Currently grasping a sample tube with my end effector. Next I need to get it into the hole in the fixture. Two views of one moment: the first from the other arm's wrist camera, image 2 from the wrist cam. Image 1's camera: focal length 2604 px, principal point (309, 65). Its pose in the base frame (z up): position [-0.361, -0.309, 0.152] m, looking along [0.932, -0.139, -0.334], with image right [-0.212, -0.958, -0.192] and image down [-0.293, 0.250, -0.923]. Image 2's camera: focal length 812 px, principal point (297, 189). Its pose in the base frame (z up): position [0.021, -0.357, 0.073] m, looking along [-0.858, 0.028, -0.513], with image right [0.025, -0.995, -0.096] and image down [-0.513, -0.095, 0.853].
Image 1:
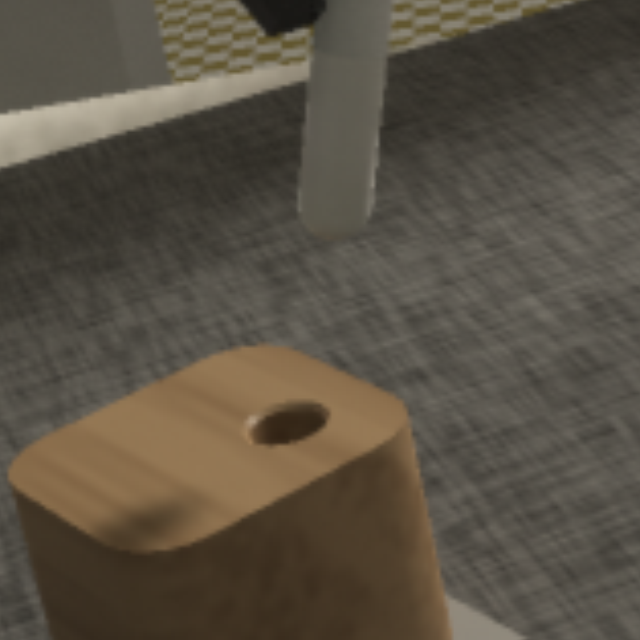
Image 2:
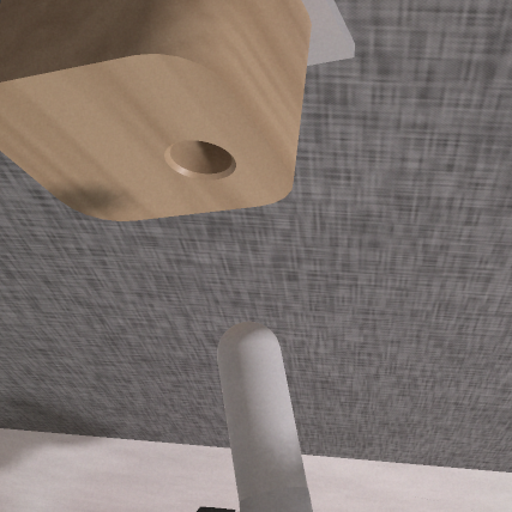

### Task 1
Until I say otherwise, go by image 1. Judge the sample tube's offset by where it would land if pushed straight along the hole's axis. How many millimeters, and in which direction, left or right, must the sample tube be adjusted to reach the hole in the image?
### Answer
10 mm, left

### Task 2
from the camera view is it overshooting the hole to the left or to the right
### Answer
to the right

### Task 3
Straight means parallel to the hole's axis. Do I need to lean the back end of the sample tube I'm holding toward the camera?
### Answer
Yes.

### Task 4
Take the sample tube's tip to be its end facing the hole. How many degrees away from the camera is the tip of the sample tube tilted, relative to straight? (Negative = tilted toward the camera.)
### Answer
-3°

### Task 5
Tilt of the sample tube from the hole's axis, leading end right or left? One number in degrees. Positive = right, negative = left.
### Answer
-17

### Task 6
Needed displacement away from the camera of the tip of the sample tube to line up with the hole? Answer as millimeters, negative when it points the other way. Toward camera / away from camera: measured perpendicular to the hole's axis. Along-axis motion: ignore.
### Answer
3

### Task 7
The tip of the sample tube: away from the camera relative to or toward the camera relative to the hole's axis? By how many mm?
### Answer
toward, 3 mm

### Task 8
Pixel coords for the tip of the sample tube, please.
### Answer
(331, 237)

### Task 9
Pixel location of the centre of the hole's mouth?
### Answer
(285, 422)

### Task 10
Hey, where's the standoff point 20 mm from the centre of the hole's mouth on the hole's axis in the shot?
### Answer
(252, 273)

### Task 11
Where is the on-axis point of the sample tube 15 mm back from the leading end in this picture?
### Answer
(343, 114)

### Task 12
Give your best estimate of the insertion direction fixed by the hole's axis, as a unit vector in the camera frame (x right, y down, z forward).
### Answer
[0.19, 0.92, 0.33]

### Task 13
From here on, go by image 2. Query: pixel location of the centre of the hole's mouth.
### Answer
(200, 160)

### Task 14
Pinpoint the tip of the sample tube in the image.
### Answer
(243, 324)

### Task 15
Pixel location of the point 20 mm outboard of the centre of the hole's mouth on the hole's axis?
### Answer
(177, 283)

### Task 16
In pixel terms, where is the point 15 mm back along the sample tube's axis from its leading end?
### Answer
(262, 432)

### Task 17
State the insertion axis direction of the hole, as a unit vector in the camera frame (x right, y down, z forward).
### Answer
[0.10, -0.85, 0.51]

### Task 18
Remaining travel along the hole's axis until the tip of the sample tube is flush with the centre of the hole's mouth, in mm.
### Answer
23 mm

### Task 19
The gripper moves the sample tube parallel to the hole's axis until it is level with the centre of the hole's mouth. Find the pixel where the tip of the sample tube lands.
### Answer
(263, 180)

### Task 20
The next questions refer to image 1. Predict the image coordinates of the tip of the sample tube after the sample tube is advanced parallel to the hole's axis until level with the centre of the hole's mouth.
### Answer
(368, 415)

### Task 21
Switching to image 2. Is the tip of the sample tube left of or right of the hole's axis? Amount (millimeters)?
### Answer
right, 10 mm
